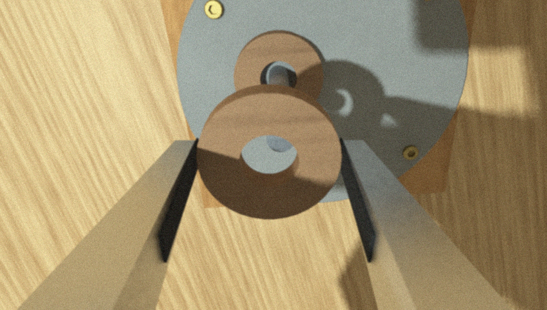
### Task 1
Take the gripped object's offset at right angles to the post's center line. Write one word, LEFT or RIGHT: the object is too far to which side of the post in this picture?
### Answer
LEFT
